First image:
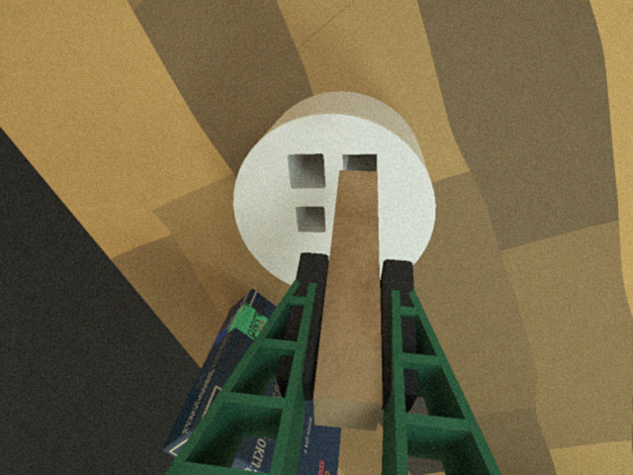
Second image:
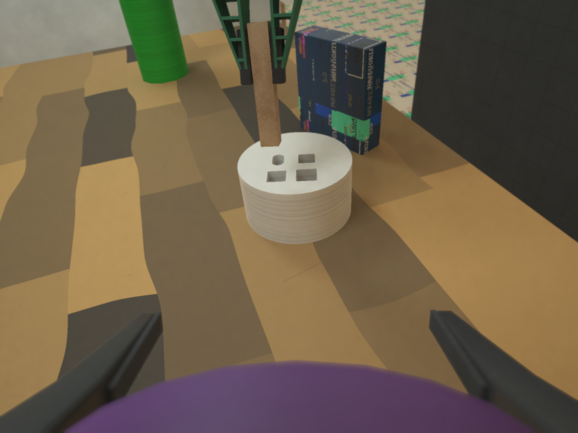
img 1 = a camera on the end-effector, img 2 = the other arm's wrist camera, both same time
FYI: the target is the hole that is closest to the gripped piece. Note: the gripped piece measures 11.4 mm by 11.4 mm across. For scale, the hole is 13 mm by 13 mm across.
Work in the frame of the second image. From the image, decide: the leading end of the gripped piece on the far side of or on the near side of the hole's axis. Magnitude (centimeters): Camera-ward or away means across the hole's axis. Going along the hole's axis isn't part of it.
Near side, 0.54 cm

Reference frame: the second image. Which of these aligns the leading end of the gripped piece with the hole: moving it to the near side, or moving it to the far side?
Far side

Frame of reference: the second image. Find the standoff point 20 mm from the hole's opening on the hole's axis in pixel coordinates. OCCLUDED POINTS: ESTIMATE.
(273, 150)

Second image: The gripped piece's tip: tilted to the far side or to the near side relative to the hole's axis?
Near side

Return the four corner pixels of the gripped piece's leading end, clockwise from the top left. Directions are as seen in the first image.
(339, 170), (377, 171), (374, 202), (338, 200)

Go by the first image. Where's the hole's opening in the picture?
(359, 170)

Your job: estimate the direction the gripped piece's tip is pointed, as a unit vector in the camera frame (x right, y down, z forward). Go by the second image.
[0.08, 0.88, 0.47]

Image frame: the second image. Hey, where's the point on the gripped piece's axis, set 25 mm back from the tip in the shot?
(267, 103)

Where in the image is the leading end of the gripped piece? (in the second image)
(271, 143)

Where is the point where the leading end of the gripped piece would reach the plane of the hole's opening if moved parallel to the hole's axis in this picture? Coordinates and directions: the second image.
(275, 180)

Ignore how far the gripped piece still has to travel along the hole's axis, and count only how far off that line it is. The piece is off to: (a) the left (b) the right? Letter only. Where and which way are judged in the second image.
a

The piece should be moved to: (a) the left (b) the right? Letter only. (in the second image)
b

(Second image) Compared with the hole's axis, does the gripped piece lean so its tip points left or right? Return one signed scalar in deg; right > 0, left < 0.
-1.0

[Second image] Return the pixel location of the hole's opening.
(276, 176)

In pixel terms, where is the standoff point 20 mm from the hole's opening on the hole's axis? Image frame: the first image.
(357, 192)

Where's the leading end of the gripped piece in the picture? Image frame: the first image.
(357, 186)

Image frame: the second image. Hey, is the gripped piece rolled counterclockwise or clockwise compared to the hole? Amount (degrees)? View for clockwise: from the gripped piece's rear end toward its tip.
Clockwise, 4.7 deg

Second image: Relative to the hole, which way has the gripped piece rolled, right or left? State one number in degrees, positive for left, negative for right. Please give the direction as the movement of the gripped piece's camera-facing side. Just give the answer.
4.7

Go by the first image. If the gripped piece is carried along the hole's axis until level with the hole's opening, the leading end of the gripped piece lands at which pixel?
(360, 156)

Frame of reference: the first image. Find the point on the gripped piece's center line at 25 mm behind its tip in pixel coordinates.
(354, 242)

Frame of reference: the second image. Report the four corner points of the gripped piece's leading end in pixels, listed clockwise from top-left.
(264, 141), (281, 140), (278, 146), (260, 146)

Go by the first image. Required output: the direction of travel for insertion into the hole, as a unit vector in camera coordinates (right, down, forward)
[0.12, -0.51, 0.85]

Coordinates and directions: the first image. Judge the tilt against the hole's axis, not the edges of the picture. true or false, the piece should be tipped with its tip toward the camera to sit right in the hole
false

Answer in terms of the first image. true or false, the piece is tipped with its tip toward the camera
true

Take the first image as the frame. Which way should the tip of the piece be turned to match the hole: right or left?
Right

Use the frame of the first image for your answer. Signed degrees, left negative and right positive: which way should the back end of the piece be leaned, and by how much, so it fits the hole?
-1.7°
